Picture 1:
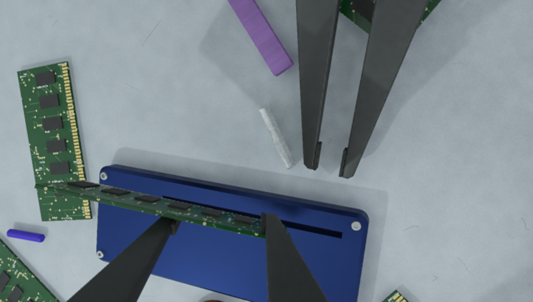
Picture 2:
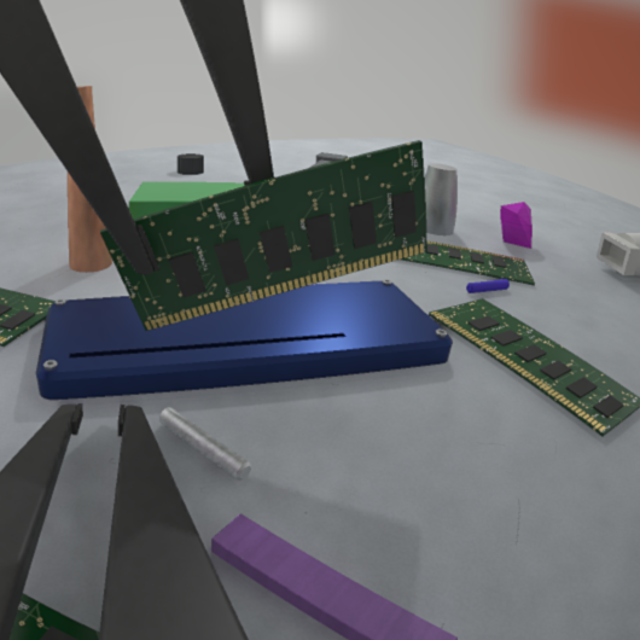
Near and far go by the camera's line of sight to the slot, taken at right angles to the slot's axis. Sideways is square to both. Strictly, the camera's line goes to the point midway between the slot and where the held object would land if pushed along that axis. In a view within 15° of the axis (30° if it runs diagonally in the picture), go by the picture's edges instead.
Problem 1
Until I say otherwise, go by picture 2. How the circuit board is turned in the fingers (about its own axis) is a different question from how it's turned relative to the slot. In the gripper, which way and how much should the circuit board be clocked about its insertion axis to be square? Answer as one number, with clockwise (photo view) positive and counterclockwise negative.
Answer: -12°
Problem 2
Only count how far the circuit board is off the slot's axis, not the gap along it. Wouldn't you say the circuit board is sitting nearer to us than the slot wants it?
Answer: Yes
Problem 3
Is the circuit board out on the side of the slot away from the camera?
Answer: No
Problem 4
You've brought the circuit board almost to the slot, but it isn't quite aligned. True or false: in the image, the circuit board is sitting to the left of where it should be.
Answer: False
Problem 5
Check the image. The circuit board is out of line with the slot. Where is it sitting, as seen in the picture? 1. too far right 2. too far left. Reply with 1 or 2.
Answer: 1
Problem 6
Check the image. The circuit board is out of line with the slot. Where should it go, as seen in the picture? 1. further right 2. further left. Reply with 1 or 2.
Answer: 2
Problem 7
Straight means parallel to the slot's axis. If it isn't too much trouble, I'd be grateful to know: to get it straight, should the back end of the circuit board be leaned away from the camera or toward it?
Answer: Away
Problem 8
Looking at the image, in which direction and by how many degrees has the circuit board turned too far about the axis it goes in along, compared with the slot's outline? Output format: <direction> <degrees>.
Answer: clockwise 5
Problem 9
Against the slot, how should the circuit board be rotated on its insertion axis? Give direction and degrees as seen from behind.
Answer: Anticlockwise 5°
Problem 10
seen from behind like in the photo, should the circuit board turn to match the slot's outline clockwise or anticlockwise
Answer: anticlockwise
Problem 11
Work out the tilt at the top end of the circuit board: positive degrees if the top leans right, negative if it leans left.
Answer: -14°
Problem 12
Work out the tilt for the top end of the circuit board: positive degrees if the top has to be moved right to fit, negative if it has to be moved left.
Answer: +14°
